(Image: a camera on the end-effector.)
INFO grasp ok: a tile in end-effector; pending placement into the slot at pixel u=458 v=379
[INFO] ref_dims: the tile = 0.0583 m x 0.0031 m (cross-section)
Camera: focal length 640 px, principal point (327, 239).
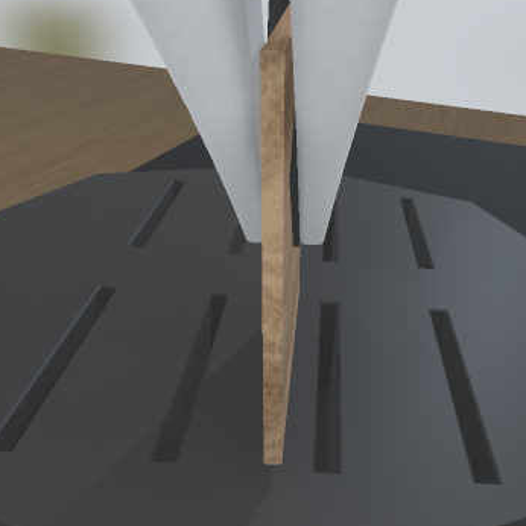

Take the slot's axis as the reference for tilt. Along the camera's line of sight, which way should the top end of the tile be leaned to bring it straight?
Away from the camera

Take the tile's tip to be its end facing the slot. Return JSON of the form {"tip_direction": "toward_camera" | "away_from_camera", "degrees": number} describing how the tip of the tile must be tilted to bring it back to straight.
{"tip_direction": "toward_camera", "degrees": 2.0}

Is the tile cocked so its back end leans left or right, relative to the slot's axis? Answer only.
Left

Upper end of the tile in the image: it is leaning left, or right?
left

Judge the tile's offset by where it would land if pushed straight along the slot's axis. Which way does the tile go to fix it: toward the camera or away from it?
Away from the camera, 7 mm.

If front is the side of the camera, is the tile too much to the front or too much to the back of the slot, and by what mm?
Too much to the front, 7 mm.

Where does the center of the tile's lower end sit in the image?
(284, 361)

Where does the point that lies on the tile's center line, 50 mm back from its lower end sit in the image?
(287, 133)

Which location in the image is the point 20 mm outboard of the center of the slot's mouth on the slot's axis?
(473, 299)

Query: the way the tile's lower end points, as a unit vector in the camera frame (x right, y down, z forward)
[-0.04, 0.90, 0.44]

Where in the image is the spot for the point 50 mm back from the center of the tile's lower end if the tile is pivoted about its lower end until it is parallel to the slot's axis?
(298, 131)

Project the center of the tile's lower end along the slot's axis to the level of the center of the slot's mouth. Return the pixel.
(284, 373)
